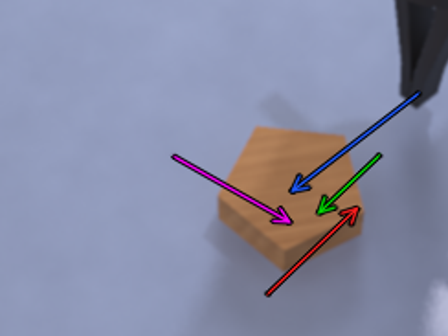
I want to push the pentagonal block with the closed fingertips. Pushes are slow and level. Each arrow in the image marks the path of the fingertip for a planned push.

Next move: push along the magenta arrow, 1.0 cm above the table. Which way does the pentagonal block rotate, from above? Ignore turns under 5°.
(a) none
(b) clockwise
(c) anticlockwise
c
